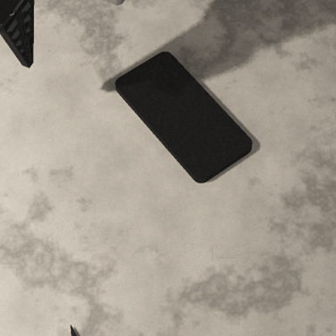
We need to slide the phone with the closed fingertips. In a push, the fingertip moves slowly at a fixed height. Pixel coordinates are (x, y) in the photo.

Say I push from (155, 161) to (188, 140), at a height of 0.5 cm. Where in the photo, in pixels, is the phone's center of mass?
(182, 114)

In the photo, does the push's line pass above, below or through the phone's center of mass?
Below it

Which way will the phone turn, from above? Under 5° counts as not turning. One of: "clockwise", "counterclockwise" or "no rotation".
counterclockwise
